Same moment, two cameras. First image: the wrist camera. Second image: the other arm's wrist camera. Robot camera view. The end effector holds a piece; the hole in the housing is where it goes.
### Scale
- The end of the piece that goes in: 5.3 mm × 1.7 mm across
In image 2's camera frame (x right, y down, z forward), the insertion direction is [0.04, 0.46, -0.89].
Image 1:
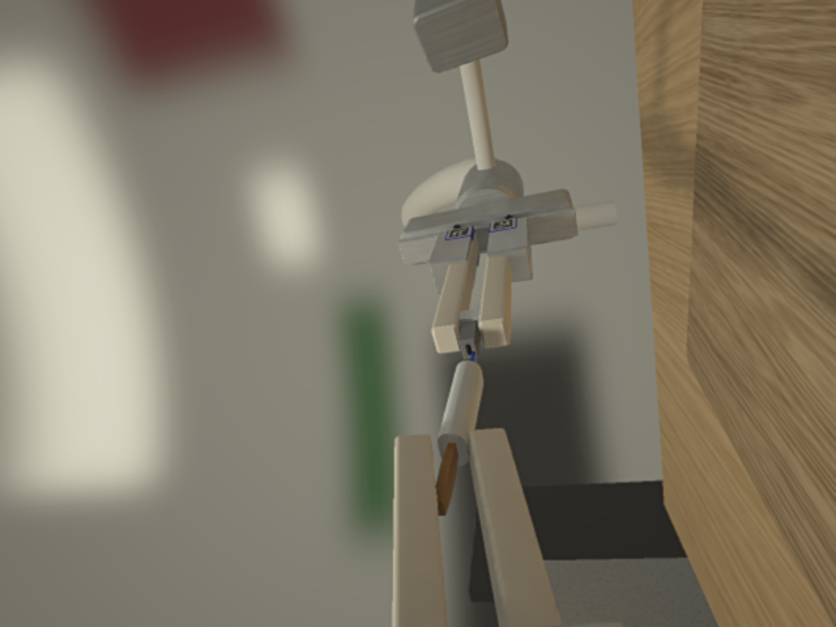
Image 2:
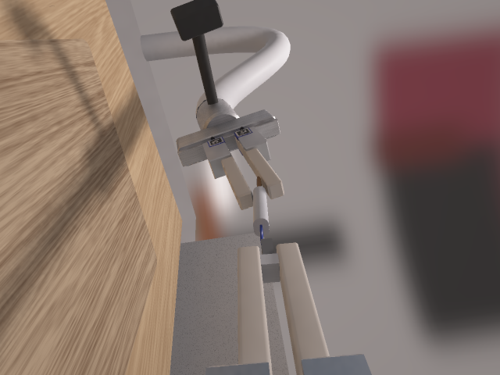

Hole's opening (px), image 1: (468, 349)
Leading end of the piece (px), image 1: (474, 356)
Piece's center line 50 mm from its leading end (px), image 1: (456, 434)
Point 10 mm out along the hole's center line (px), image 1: (466, 362)
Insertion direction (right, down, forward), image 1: [0.17, -0.50, 0.85]
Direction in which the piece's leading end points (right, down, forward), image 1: [0.22, -0.48, 0.85]
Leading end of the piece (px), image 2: (261, 242)
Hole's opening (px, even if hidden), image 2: (266, 244)
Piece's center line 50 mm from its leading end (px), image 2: (260, 199)
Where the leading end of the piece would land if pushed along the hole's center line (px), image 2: (262, 246)
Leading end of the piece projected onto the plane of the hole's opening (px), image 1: (475, 350)
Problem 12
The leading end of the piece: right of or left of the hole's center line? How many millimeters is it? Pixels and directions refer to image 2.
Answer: Left, 3 mm
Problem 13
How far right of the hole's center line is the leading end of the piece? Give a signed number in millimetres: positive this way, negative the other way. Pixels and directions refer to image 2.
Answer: -3
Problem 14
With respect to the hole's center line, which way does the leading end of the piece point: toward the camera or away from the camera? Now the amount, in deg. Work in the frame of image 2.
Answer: Away, 1.8°
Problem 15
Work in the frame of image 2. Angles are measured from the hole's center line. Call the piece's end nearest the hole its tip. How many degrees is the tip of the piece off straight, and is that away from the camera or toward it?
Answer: 1.8°, away from the camera
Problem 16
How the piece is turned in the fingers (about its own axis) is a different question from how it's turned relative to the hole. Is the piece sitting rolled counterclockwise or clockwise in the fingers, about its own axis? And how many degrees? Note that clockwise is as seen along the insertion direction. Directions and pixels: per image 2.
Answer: Unclear from this view: probably between 10.0° clockwise and 20.0° counterclockwise. I'd look again from closer, or from another side.
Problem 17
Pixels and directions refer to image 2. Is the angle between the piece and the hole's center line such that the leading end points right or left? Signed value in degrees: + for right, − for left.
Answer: -2.8
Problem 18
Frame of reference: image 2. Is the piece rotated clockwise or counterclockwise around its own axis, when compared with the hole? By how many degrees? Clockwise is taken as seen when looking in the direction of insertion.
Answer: Unclear from this view: probably between 19.0° clockwise and 11.0° counterclockwise. A closer look or another angle would help.
